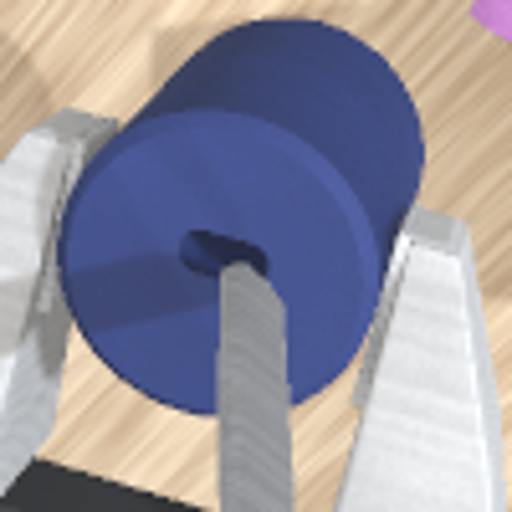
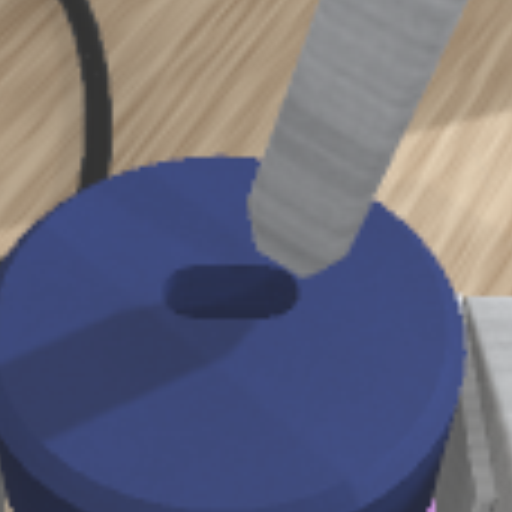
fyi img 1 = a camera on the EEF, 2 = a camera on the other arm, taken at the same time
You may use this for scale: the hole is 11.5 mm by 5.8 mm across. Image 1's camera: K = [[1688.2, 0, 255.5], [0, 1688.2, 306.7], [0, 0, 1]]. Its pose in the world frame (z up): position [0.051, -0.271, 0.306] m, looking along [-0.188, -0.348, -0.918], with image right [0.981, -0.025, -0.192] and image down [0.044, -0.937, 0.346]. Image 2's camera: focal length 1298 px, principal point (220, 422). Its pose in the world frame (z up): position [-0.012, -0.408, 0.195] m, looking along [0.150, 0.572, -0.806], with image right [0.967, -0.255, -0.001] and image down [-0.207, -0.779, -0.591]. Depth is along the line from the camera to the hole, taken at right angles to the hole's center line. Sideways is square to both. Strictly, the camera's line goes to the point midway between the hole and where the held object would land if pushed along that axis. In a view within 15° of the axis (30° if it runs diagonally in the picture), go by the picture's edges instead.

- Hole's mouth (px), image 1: (223, 258)
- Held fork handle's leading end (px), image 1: (251, 278)
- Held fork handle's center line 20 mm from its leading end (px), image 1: (253, 358)
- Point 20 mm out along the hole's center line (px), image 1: (185, 320)
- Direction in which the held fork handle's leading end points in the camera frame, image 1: [-0.01, -0.45, 0.89]
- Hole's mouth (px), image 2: (230, 291)
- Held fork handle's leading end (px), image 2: (285, 256)
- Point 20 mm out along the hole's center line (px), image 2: (232, 109)
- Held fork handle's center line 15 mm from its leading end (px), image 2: (339, 125)
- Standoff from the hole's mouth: 4.1 mm
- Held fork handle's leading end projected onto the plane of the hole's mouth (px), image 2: (283, 289)
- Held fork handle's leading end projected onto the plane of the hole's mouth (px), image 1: (258, 266)
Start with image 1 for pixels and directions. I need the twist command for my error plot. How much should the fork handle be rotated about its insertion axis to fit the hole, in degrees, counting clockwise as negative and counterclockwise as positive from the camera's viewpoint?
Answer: 30.7°
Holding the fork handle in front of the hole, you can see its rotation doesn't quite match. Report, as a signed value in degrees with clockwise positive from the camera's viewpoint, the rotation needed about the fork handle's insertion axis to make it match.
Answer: -30.7 degrees
